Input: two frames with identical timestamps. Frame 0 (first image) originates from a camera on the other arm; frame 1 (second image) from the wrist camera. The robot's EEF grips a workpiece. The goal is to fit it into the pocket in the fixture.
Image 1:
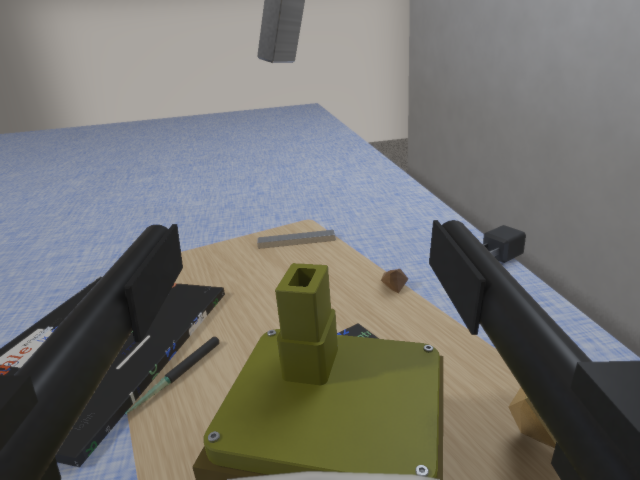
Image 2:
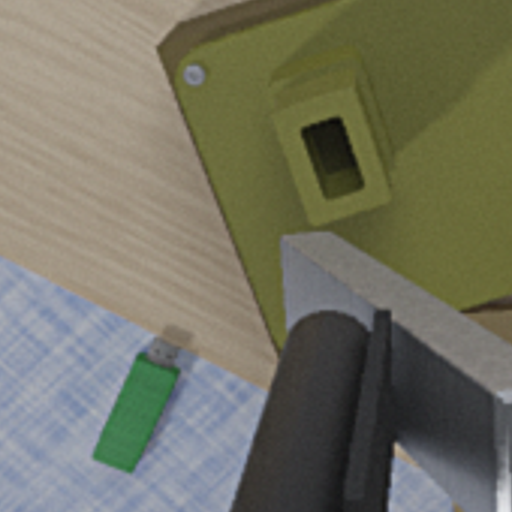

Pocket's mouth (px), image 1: (302, 276)
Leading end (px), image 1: (276, 61)
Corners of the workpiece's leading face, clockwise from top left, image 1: (258, 59), (279, 59), (292, 63), (272, 63)
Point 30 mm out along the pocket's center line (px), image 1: (296, 214)
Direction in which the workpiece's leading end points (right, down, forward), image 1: [-0.20, 0.86, 0.47]
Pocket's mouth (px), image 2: (333, 158)
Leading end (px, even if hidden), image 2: (308, 282)
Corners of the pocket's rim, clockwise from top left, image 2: (298, 127), (341, 114), (367, 188), (325, 202)
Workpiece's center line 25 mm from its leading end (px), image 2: (356, 321)
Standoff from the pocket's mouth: 89 mm
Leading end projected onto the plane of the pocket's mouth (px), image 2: (315, 151)
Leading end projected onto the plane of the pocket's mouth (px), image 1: (298, 273)
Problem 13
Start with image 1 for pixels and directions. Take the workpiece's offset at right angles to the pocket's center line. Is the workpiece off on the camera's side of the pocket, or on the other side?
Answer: the other side
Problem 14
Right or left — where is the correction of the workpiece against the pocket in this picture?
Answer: Right
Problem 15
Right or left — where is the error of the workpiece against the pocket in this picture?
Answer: Left
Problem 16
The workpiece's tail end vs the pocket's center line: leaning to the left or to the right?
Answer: Right
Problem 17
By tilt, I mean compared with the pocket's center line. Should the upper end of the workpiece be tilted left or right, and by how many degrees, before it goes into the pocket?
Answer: Left, 15 degrees
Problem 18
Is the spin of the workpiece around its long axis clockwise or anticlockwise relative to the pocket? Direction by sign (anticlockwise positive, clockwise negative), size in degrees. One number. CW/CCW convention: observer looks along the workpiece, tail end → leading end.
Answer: -16
